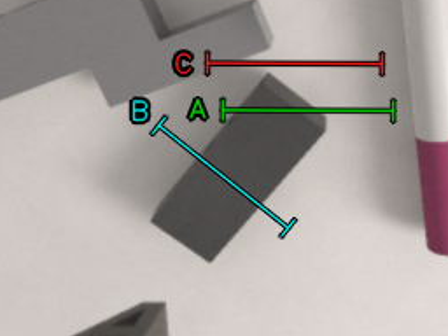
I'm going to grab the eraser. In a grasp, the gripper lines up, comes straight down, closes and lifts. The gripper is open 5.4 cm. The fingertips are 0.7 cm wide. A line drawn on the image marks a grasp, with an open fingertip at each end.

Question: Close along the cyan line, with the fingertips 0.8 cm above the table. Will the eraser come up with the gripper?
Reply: Yes
